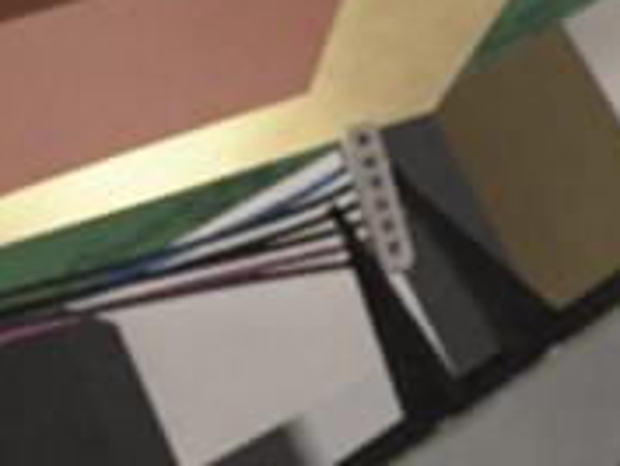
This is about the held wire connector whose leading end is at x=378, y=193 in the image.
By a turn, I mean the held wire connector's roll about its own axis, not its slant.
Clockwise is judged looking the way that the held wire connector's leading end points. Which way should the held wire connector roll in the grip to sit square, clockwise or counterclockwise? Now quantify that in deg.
Clockwise, 19°
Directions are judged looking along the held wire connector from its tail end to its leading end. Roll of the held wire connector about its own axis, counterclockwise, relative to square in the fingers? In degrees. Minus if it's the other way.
+19
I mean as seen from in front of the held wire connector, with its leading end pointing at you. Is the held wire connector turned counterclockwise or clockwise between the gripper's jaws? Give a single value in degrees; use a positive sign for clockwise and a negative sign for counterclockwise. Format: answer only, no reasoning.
+19
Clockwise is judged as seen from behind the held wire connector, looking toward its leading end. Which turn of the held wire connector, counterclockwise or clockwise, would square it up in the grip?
Clockwise
